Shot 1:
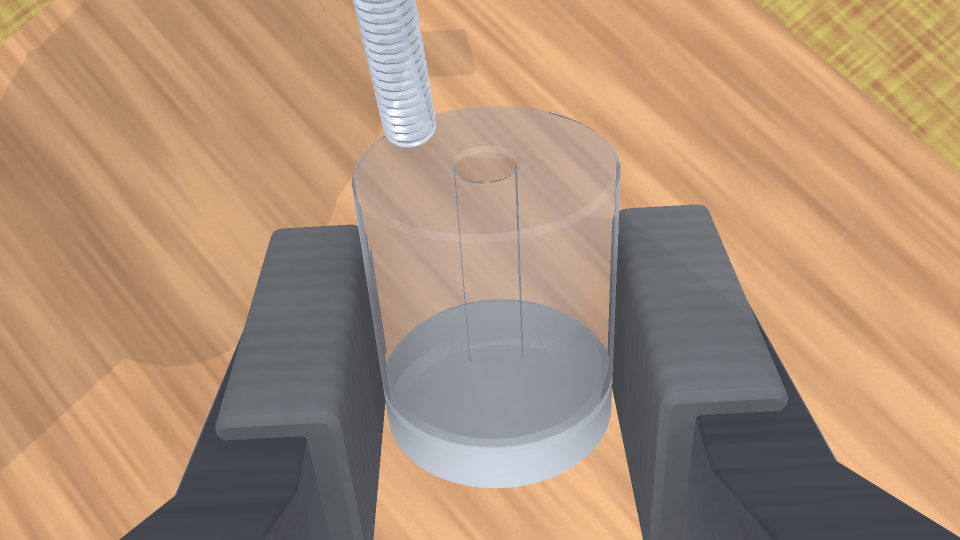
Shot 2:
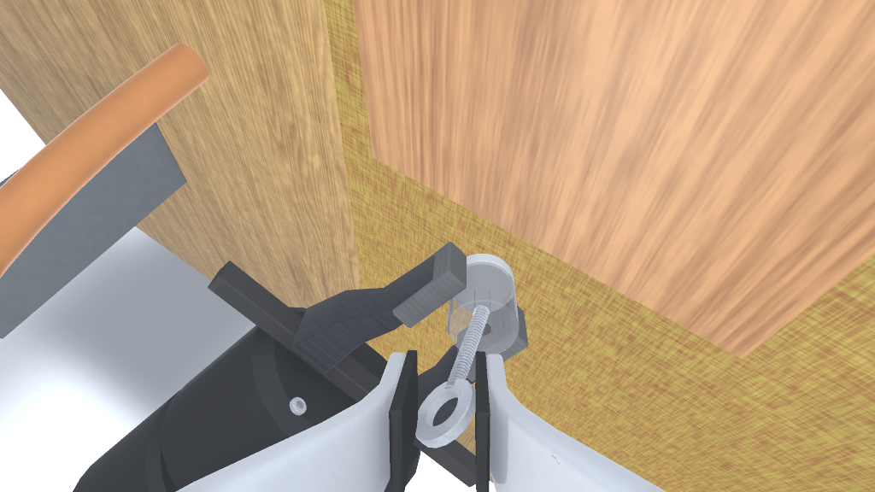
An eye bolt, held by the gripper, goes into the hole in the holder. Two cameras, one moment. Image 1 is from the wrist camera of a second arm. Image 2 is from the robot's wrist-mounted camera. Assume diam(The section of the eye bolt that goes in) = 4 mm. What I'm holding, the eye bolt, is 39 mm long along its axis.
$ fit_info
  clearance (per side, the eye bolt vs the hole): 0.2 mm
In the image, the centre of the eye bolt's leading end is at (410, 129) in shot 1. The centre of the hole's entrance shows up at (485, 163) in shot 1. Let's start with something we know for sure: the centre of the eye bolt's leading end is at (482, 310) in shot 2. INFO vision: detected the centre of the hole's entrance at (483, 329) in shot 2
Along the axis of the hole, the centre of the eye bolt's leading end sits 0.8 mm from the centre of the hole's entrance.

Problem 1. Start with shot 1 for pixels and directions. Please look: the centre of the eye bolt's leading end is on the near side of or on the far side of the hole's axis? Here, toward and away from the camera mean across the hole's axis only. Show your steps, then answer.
Shot 1: leading end at (410, 129), hole at (485, 163)
Shot 2: leading end at (482, 310), hole at (483, 329)
Let g be the gap along the axis, d the offset away from shot 1's camera, and s the offset to the right in shot 1
s ≈ -5.2 mm
In shot 1 it looks 2.8 mm out along the axis: 0.87 g + 0.48 d + 0.02 s = 2.8
In shot 2 it looks -4.9 mm out along the axis: 0.63 g - 0.52 d + 0.58 s = -4.9
Solving: g = 0.8 mm, d = 4.6 mm
So: Far side
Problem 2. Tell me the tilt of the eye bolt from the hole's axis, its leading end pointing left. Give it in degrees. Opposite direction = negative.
-3
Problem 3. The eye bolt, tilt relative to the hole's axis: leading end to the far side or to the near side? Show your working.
If it were straight, the eye bolt would be seen about 63° from end-on
It's seen about 44° from end-on
Its tail end leans 63 - 44 = 19° to the near side, so its leading end points to the far side
So: Far side
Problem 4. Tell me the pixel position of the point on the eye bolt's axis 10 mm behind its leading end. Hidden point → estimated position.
(389, 23)
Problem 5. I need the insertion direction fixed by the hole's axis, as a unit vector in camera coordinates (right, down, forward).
[0.06, 0.81, 0.59]
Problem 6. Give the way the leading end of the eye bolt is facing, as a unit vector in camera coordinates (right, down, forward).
[0.09, 0.56, 0.83]
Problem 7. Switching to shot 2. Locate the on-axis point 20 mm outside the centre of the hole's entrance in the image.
(484, 384)
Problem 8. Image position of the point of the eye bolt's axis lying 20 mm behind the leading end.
(459, 372)
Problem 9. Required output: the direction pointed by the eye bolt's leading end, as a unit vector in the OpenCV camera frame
[0.32, -0.65, 0.69]
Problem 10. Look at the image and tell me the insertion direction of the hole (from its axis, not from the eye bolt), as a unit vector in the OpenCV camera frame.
[0.05, -0.51, 0.86]
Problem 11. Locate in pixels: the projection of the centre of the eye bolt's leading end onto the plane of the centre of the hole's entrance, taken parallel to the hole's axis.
(482, 308)
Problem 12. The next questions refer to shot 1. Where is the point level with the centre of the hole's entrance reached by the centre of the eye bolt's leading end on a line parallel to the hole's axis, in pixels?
(411, 138)
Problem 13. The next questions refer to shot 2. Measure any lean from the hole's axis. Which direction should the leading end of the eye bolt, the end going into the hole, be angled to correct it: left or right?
left
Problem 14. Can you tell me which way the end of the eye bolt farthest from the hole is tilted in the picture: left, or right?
Left
